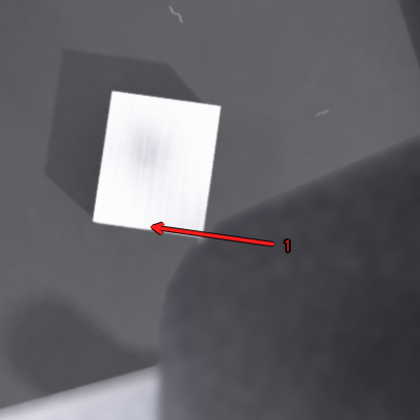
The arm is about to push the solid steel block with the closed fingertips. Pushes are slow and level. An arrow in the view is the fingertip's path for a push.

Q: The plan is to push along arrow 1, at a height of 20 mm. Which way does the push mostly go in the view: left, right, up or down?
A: left

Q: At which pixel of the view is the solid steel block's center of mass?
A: [157, 166]

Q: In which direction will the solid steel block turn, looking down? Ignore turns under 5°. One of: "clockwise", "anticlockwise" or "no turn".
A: clockwise
